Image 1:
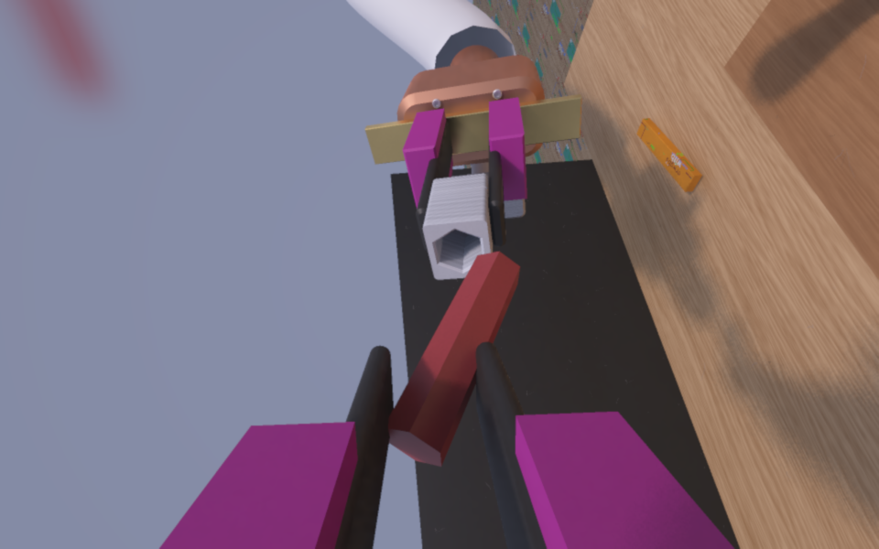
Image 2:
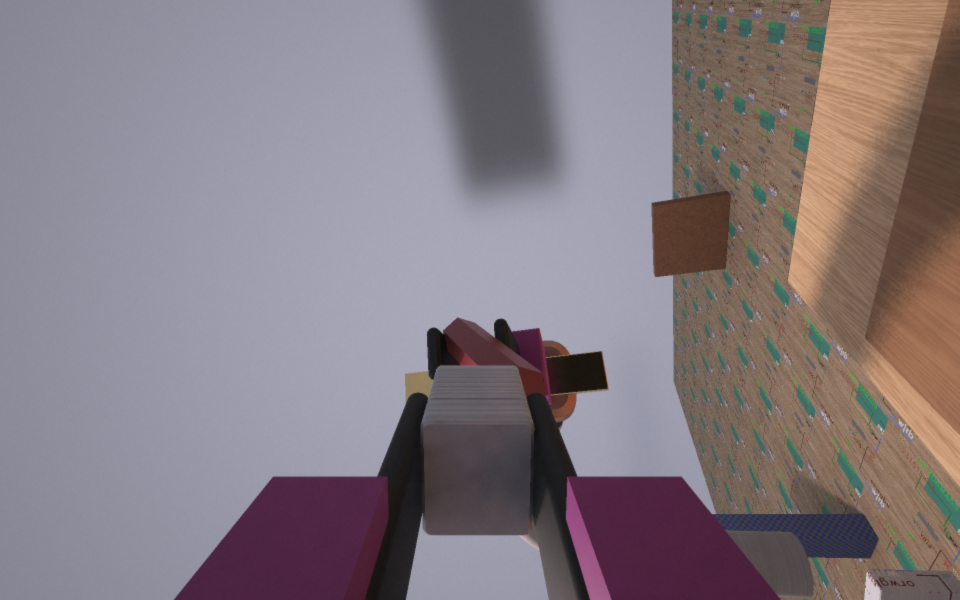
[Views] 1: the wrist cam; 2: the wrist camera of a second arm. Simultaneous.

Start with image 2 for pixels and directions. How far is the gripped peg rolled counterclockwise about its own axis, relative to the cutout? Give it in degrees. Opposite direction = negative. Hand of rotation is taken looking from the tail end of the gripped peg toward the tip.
-9
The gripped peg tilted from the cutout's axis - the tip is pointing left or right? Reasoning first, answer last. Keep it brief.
Tip at (522, 392)
50 mm back along its center line: (470, 345)
If it were straight, that would be at (510, 347)
The difference has a component of 39.0 px left
At about 2.43 px/mm, that's 39.0 / 2.43 = 16.0 mm
Its tail end leans asin(16.0 / 50) = 19° that way, so its tip points right
Final answer: Right
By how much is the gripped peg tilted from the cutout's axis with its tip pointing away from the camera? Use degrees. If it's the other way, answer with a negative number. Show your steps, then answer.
Tip at (522, 392)
50 mm back along its center line: (470, 345)
If it were straight, that would be at (510, 347)
The difference has a component of 8.9 px closer to the camera
At about 2.35 px/mm, that's 8.9 / 2.35 = 3.8 mm
Its tail end leans asin(3.8 / 50) = 4° that way, so its tip points farther from the camera
Final answer: 4
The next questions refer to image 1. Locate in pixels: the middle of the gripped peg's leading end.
(497, 269)
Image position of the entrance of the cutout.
(459, 251)
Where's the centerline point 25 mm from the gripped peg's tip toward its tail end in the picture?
(471, 324)
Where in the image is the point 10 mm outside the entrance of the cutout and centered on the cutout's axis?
(457, 269)
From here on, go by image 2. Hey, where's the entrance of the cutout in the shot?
(477, 409)
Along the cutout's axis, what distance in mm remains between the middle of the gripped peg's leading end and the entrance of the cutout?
11.2 mm
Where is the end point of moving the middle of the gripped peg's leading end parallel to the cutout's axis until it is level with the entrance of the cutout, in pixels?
(526, 407)
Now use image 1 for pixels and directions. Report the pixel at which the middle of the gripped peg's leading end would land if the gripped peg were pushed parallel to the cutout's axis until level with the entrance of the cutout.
(497, 249)
